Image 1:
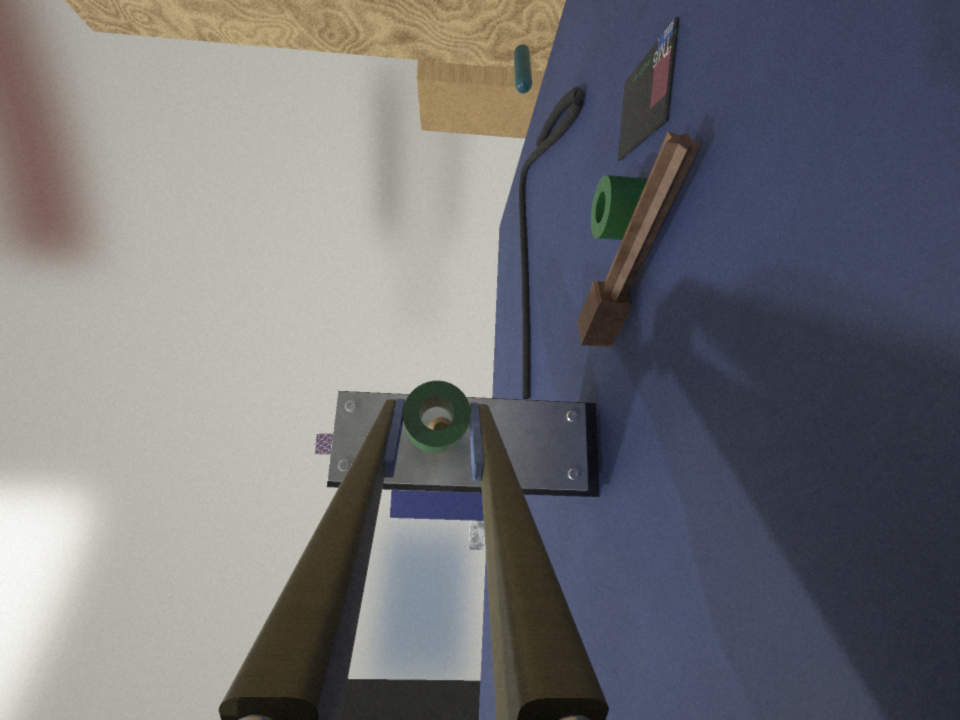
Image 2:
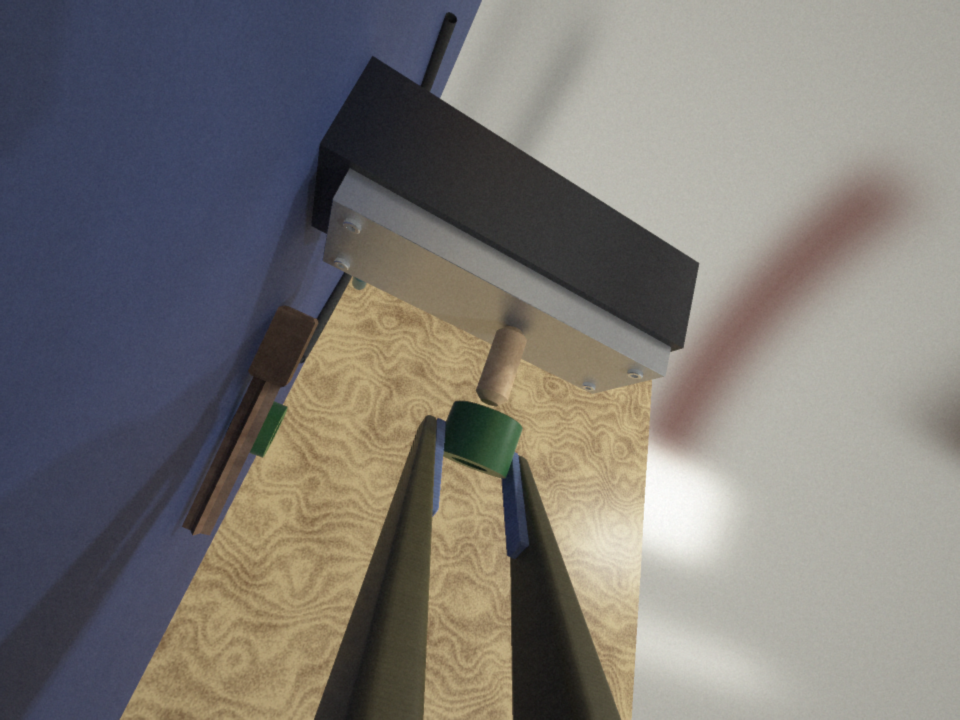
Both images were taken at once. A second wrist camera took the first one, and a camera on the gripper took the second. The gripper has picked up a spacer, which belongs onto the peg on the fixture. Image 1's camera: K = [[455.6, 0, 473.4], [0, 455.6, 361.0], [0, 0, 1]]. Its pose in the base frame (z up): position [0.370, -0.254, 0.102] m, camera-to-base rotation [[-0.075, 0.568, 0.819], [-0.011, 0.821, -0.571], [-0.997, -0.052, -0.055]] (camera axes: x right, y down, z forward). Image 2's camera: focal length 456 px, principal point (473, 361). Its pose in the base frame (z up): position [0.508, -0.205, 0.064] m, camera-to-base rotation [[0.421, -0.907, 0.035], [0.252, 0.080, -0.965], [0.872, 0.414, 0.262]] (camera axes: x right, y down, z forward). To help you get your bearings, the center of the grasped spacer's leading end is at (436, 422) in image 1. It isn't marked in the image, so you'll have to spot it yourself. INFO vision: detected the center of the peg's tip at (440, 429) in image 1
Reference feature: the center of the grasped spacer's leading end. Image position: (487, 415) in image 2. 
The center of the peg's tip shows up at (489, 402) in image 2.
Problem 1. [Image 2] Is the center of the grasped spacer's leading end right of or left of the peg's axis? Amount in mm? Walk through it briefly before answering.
Leading end at (487, 415), peg at (489, 402)
Gap along the axis ≈ 2.8 mm
Pushed straight on, it lands at (491, 405)
Its miss has a component of 2.9 px right
Scale that way ≈ 3.76 px/mm
Offset = 2.9 / 3.76 = 0.8 mm
Answer: Right, 0.8 mm

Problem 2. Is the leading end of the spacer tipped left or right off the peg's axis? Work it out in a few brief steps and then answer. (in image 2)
Leading end at (487, 415)
10 mm back along its center line: (474, 450)
If it were straight, that would be at (476, 450)
The difference has a component of 1.3 px left
At about 3.86 px/mm, that's 1.3 / 3.86 = 0.3 mm
Its rear end leans asin(0.3 / 10) = 2° that way, so its leading end points right
Answer: Right

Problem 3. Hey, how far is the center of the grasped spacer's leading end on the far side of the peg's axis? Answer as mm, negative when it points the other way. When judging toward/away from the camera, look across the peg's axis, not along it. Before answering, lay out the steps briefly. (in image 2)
Leading end at (487, 415), peg at (489, 402)
Gap along the axis ≈ 2.8 mm
Pushed straight on, it lands at (491, 405)
Its miss has a component of 2.2 px away from the camera
Scale that way ≈ 1.0 px/mm
Offset = 2.2 / 1.0 = 2.2 mm
Answer: 2.2

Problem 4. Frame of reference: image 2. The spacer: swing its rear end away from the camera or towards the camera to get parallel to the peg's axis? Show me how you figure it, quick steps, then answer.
If it were straight, the spacer would be seen about 76° from end-on
It's seen about 78° from end-on
Its rear end leans 78 - 76 = 2° away from the camera, so its leading end points towards the camera
Answer: Towards
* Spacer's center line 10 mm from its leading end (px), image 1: (436, 415)
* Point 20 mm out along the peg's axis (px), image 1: (440, 419)
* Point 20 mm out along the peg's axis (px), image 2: (464, 475)
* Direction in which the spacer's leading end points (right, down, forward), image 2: [0.35, -0.89, 0.30]
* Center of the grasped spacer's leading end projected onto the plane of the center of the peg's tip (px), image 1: (436, 423)
